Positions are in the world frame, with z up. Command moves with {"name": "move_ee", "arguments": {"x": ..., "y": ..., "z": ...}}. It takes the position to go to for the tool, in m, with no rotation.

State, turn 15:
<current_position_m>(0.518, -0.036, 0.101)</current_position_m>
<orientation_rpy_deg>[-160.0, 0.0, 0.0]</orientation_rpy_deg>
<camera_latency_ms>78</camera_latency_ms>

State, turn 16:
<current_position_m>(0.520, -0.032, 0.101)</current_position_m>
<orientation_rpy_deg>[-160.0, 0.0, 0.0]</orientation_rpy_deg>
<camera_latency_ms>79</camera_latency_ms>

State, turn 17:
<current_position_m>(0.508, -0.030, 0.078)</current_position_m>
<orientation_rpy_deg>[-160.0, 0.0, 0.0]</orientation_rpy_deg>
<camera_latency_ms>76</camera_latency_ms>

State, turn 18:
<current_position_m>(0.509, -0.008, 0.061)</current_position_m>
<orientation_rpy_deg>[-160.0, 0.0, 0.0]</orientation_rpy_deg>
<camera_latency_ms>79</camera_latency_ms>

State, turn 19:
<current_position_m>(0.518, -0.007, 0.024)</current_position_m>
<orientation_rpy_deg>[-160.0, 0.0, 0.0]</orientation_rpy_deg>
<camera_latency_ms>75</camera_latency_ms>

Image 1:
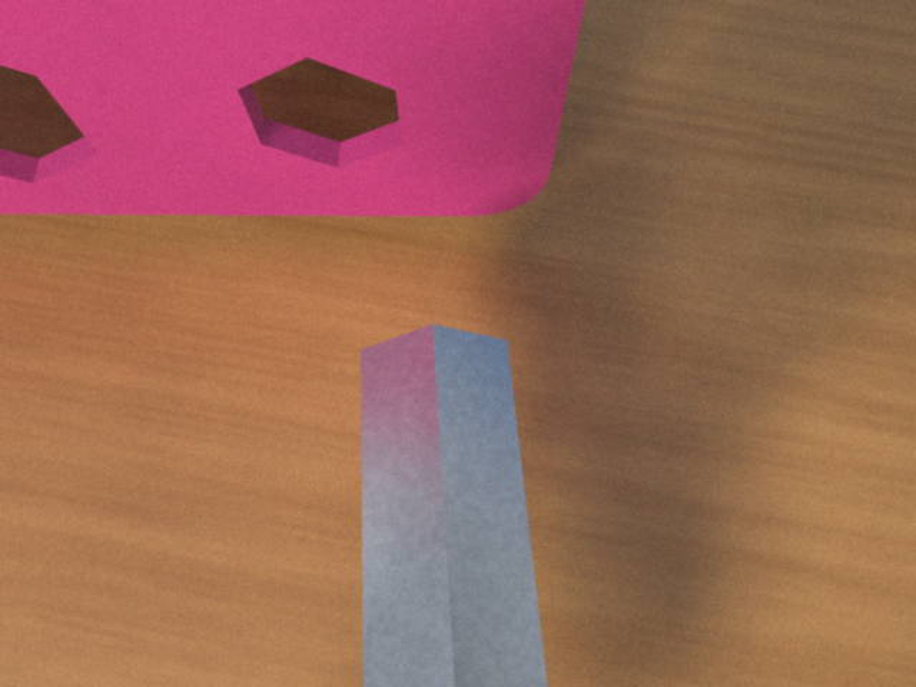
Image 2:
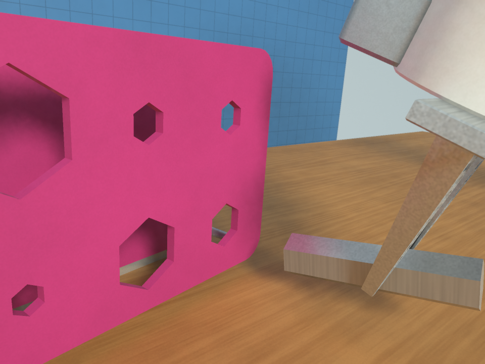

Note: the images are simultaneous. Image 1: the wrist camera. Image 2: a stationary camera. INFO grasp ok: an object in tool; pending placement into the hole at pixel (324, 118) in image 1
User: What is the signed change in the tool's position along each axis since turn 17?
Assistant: (0.010, 0.023, -0.054)
